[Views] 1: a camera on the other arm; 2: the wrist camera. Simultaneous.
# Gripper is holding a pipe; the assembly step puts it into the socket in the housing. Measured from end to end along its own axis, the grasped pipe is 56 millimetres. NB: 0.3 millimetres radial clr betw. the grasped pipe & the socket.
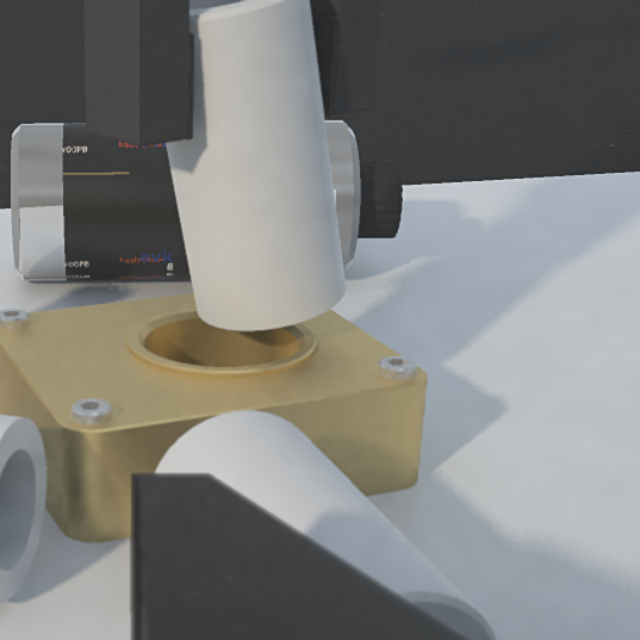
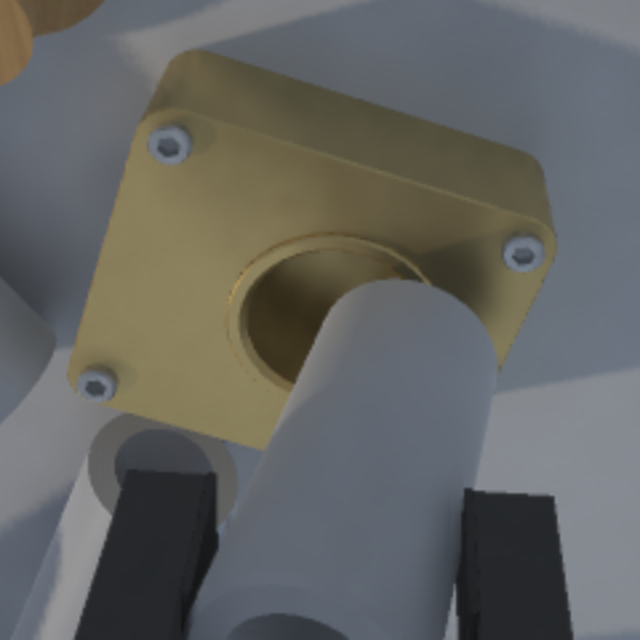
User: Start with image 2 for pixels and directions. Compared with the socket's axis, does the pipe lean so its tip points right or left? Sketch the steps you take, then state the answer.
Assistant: Tip at x=407, y=357
30 mm back along its center line: x=359, y=502
If it were straight, that would be at x=404, y=518
The difference has a component of 45.5 px left
At about 7.75 px/mm, that's 45.5 / 7.75 = 5.9 mm
Its rear end leans asin(5.9 / 30) = 11° that way, so its tip points right
Final answer: right
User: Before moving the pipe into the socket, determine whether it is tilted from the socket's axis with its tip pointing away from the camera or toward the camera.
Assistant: away
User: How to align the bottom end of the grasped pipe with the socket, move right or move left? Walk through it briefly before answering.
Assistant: Tip at x=407, y=357, socket at x=334, y=329
Gap along the axis ≈ 5.3 mm
Pushed straight in, it lands at x=407, y=334
Its miss has a component of 73.5 px right
Scale that way ≈ 6.29 px/mm
Offset = 73.5 / 6.29 = 11.7 mm
Final answer: left
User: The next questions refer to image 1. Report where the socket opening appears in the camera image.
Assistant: x=221, y=336
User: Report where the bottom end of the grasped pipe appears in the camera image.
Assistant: x=270, y=297
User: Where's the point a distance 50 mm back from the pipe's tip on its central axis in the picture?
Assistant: x=228, y=28
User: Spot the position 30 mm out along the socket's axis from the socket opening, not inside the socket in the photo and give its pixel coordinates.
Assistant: x=225, y=175
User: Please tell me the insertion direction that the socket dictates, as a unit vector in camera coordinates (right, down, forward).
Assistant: [0.01, 0.91, 0.42]
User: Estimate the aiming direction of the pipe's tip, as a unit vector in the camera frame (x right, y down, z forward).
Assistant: [0.20, 0.86, 0.48]
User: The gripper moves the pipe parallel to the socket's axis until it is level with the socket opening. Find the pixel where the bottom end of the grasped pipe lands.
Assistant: x=269, y=324
